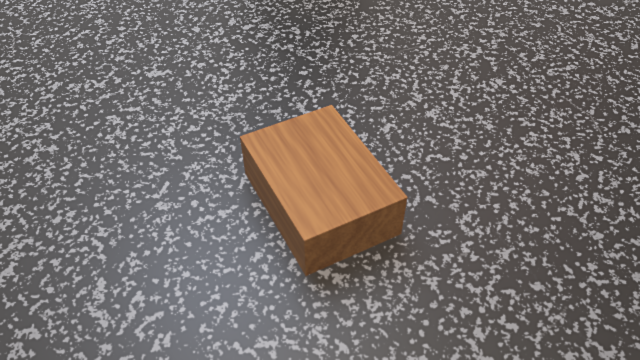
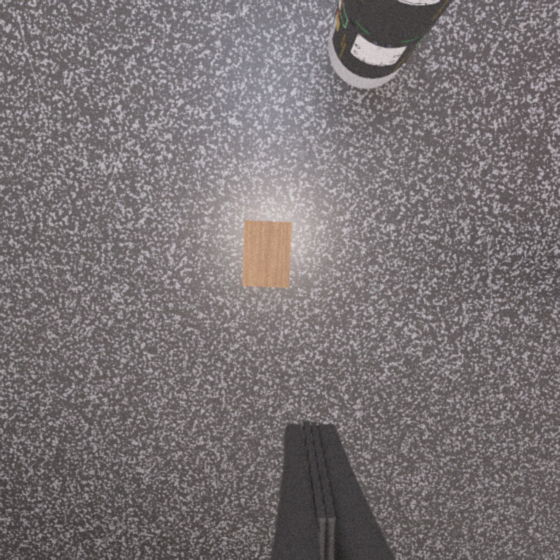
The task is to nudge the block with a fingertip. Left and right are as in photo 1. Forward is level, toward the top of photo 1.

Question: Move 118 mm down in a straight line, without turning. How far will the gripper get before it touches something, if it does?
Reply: All the way
